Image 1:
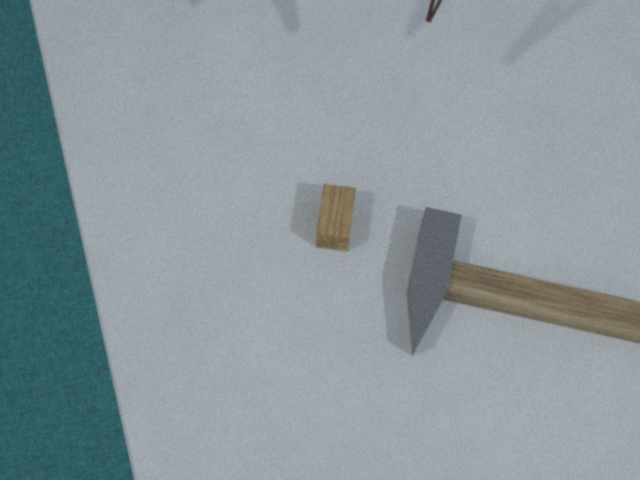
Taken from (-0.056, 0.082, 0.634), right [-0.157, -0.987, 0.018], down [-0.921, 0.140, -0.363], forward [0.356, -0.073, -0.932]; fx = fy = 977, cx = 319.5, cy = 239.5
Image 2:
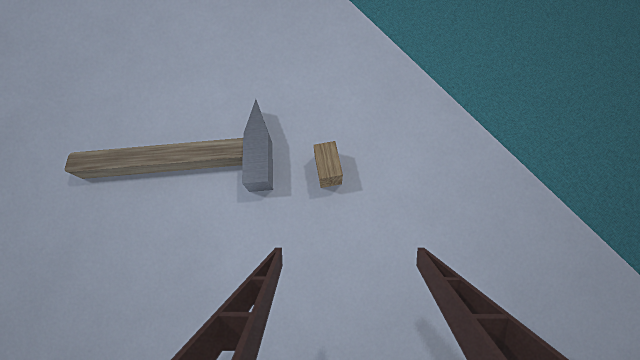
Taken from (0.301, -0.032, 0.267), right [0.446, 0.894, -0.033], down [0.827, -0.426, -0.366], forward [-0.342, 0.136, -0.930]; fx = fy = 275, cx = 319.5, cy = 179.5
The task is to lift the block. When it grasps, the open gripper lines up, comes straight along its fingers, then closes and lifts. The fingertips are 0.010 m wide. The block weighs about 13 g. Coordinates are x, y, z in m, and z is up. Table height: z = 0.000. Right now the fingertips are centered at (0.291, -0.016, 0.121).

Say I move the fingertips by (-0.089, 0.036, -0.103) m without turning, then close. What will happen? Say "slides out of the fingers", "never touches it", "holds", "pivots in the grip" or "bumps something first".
holds
